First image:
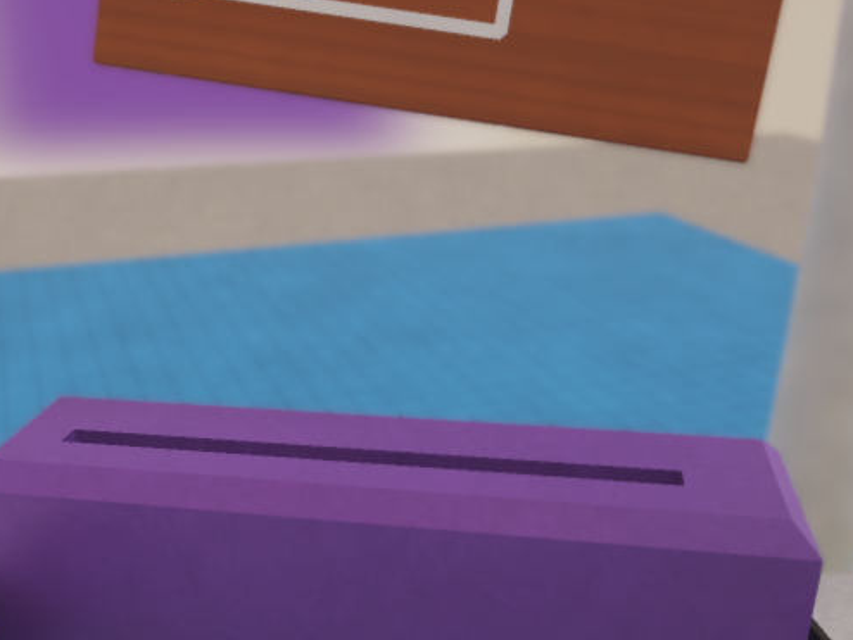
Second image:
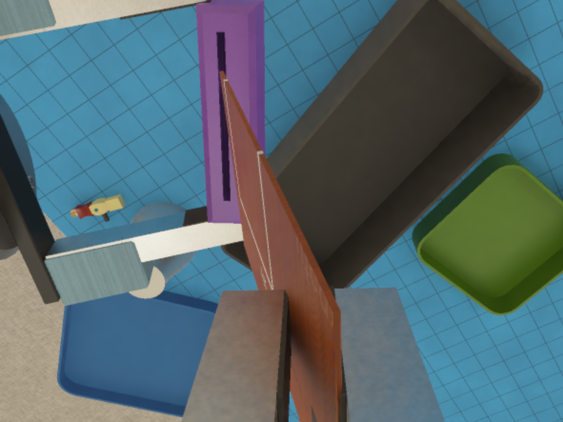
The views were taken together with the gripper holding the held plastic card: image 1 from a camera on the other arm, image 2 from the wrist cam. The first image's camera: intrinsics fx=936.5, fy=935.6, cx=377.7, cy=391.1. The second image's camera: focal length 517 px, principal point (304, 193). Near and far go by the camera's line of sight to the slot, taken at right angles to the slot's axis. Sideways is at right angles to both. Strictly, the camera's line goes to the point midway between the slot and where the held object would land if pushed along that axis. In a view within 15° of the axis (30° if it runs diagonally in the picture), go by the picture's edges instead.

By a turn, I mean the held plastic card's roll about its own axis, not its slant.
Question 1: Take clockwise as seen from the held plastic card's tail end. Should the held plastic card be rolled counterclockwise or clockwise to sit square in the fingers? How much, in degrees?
Clockwise, 2°
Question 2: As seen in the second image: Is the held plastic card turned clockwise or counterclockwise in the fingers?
Counterclockwise
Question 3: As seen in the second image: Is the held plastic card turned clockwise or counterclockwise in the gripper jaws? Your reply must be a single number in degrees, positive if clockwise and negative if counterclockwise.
-2
